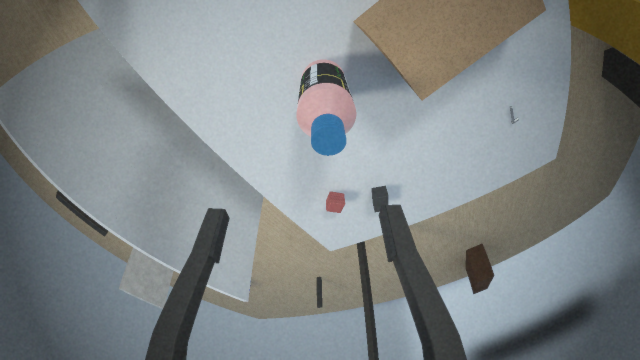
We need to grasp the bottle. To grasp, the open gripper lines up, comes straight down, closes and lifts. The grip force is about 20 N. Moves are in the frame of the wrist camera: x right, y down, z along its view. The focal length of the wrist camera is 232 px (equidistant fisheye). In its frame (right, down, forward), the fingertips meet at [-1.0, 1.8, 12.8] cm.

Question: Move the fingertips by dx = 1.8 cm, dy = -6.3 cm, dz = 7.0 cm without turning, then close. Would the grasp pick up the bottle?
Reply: Yes.

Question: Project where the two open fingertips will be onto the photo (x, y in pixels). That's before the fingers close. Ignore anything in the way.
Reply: [278, 130] and [378, 128]
